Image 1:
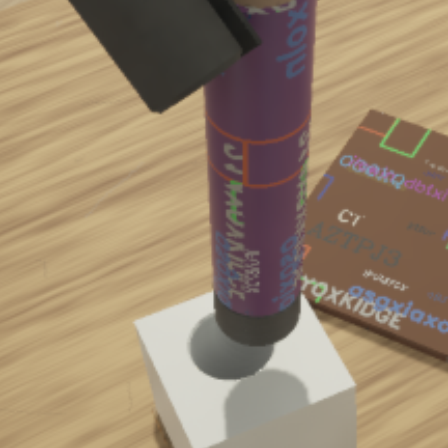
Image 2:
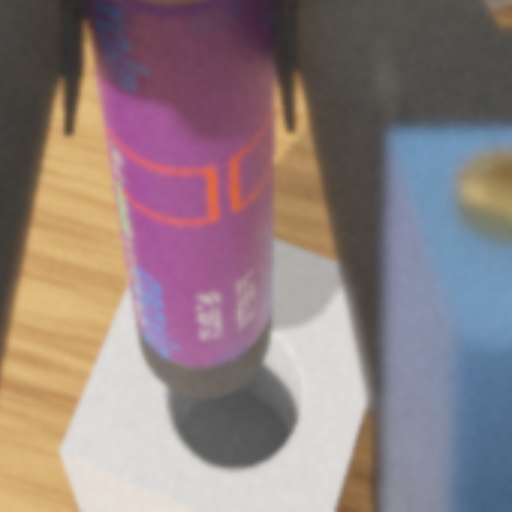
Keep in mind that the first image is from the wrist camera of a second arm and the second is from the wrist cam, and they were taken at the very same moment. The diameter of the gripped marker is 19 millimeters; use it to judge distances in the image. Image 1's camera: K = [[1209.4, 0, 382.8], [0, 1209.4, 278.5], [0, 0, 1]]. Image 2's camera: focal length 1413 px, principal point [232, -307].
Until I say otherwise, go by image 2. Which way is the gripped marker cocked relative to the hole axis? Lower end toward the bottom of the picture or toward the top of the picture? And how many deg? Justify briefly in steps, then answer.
Lower end at [205, 329]
50 mm back along its center line: [192, 161]
If it were straight, that would be at [202, 195]
The difference has a component of 34.0 px toward the top of the picture
At about 8.56 px/mm, that's 34.0 / 8.56 = 4.0 mm
Its back end leans asin(4.0 / 50) = 5° that way, so its lower end points toward the bottom of the picture
Final answer: Down, 5°

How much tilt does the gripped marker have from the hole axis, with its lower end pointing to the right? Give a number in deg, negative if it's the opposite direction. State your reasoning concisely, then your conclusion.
Lower end at [205, 329]
50 mm back along its center line: [192, 161]
If it were straight, that would be at [202, 195]
The difference has a component of 10.3 px to the left
At about 8.7 px/mm, that's 10.3 / 8.7 = 1.2 mm
Its back end leans asin(1.2 / 50) = 1° that way, so its lower end points to the right
Final answer: 1

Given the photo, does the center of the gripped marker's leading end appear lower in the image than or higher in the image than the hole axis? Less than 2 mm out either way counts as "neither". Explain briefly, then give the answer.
Lower end at [205, 329], hole at [235, 393]
Gap along the axis ≈ 12.3 mm
Pushed straight in, it lands at [205, 355]
Its miss has a component of 37.7 px toward the top of the picture
Scale that way ≈ 7.33 px/mm
Offset = 37.7 / 7.33 = 5.1 mm
Final answer: Higher
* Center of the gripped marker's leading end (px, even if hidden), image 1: [257, 312]
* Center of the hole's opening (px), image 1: [231, 343]
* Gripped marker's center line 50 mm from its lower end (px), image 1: [257, 164]
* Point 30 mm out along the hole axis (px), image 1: [219, 262]
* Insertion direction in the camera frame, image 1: [-0.01, 0.61, 0.79]
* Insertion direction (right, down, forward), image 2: [-0.01, 0.65, 0.76]
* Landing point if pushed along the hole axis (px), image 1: [261, 344]
